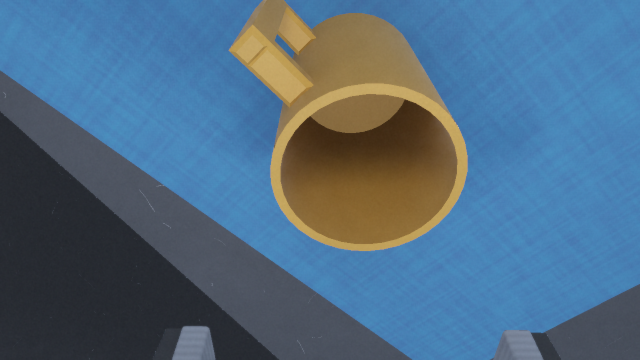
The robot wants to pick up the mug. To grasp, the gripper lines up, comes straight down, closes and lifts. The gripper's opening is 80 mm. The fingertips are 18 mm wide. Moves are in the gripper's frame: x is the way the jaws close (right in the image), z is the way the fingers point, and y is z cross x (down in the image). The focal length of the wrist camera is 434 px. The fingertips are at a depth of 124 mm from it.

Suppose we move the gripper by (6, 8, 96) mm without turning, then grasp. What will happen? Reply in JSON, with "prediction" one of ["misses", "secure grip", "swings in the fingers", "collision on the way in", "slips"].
{"prediction": "slips"}
